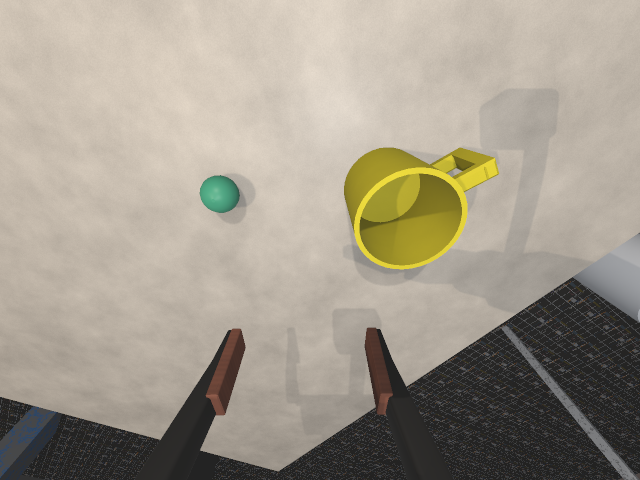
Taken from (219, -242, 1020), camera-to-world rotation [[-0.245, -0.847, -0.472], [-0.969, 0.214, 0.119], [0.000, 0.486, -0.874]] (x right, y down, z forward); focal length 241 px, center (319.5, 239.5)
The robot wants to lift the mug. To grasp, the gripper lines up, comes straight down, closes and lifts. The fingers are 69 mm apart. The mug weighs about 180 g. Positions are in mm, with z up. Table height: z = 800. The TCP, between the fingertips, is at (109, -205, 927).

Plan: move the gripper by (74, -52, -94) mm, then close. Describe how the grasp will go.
A finger hits the mug on the way in.
